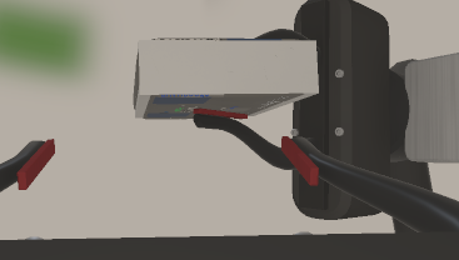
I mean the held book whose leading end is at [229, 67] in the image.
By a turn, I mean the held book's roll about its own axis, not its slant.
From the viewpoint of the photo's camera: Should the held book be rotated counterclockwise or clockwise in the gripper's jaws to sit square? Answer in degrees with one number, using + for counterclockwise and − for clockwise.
-3

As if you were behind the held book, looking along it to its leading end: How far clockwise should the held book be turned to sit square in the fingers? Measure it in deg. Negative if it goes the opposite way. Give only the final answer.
-3
